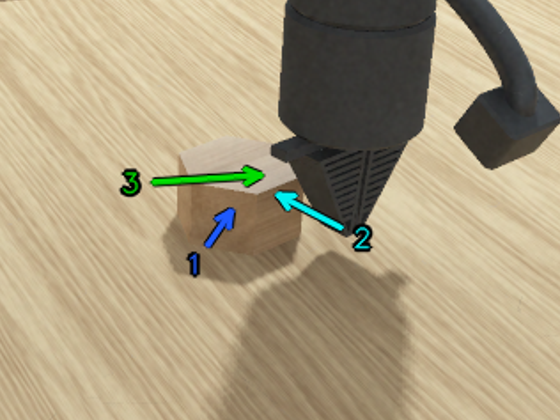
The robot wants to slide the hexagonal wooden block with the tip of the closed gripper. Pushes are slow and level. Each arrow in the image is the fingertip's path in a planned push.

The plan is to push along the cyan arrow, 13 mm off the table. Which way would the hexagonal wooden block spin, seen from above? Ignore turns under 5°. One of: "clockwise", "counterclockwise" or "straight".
counterclockwise
